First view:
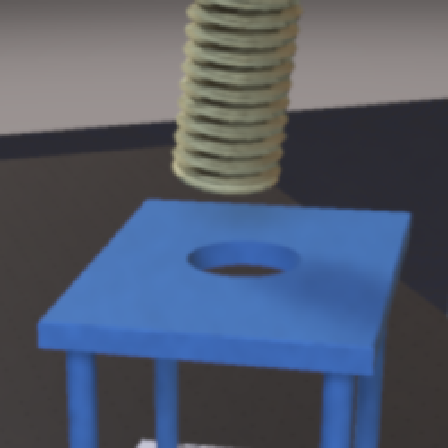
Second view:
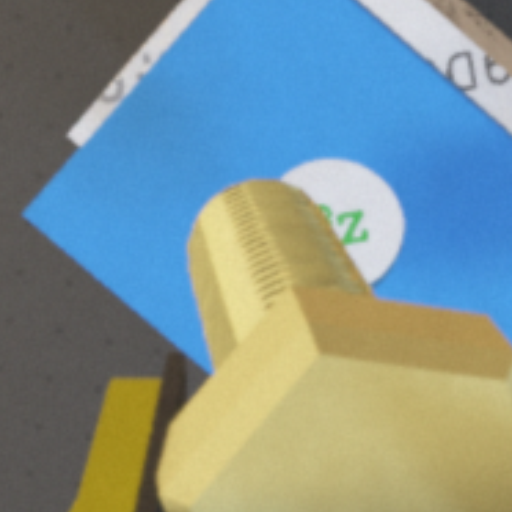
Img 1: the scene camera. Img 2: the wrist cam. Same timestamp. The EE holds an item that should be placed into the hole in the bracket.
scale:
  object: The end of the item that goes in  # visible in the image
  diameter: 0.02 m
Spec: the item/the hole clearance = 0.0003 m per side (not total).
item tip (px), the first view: x=225, y=174
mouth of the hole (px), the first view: x=244, y=258
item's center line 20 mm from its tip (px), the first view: x=237, y=67
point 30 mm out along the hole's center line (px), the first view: x=247, y=91
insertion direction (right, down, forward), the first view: [0.03, 0.90, 0.43]
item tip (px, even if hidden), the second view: x=260, y=248
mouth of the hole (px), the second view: x=330, y=231
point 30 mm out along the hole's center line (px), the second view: x=326, y=293
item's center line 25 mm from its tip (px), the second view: x=281, y=299
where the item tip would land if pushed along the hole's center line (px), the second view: x=265, y=224
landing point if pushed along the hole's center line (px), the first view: x=224, y=244
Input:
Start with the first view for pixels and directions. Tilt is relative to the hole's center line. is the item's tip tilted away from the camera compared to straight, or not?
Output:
yes
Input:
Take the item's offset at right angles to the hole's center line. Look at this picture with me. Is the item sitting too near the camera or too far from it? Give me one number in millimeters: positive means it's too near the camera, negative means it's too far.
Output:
-8.4 mm
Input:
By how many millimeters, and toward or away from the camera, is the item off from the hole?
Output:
8.4 mm away from the camera.
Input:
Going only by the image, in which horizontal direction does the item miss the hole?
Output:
Leftward
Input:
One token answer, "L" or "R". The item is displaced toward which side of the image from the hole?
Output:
L
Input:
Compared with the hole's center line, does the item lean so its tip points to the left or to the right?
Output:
left
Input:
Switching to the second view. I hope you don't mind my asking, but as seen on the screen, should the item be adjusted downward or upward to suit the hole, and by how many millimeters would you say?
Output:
Downward, 1.1 mm
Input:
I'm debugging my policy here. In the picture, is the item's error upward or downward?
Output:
Upward
